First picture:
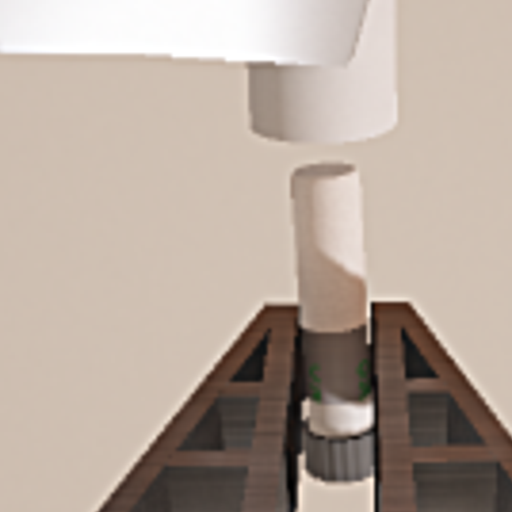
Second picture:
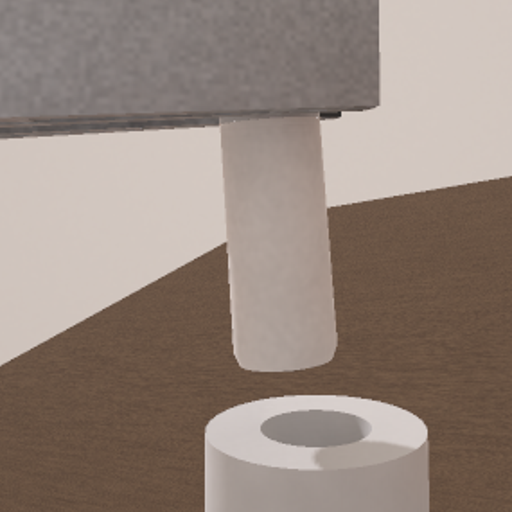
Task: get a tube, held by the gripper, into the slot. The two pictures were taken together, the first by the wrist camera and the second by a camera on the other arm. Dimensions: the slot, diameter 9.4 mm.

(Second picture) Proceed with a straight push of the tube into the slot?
Not yet. Tilt the tube's back end 4° right, pivoting on its leading end. Shift the tube 2 mm right. Then push it straight in.
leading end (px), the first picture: [324, 170]
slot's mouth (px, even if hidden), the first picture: [323, 122]
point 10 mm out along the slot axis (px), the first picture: [325, 197]
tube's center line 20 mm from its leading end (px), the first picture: [334, 319]
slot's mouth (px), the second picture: [316, 427]
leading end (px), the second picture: [286, 360]
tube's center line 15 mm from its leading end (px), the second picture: [274, 181]
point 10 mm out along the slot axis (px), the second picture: [315, 304]
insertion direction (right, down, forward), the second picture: [0.00, 0.99, -0.12]
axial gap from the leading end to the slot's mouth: 6 mm
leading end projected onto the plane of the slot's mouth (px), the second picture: [286, 428]
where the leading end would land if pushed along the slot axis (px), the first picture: [323, 128]

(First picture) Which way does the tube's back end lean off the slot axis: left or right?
right

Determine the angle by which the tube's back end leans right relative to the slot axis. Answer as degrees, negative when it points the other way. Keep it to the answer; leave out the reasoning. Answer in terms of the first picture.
2
